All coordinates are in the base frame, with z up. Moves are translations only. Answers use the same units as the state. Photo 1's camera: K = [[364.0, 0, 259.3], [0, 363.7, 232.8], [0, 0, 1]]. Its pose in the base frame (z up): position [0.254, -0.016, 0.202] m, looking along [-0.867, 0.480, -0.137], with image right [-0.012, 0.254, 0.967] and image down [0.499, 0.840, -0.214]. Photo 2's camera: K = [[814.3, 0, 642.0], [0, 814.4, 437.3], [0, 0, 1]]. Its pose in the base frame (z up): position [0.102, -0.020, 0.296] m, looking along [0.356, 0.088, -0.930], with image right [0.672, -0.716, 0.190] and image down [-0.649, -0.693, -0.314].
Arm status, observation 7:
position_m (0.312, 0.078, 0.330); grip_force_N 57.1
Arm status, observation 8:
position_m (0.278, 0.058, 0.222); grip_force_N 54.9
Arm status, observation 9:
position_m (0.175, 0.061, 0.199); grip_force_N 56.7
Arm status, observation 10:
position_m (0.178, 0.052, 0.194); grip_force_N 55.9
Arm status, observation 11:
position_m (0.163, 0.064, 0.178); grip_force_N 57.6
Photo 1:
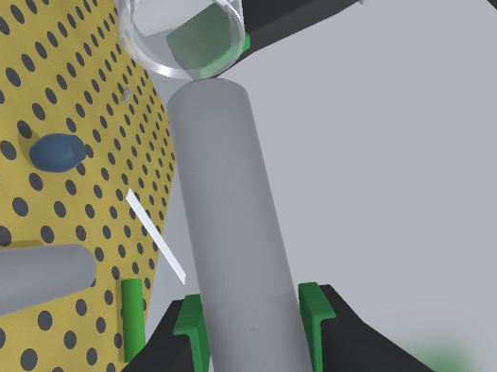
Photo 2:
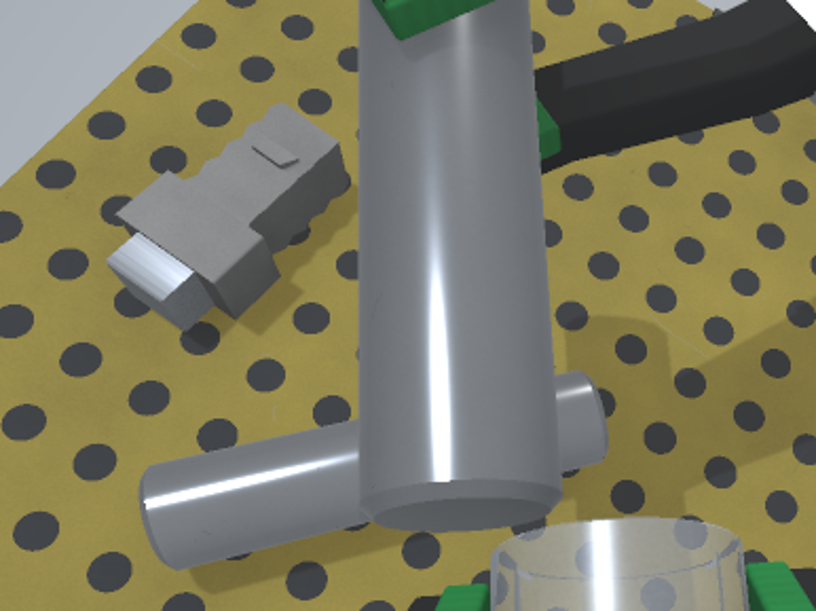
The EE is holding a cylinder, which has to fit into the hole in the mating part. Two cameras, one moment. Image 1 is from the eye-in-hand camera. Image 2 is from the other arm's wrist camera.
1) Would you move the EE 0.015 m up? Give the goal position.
(0.163, 0.064, 0.193)
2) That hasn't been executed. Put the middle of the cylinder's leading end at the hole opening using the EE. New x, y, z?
(0.175, 0.044, 0.179)
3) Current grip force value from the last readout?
57.6 N
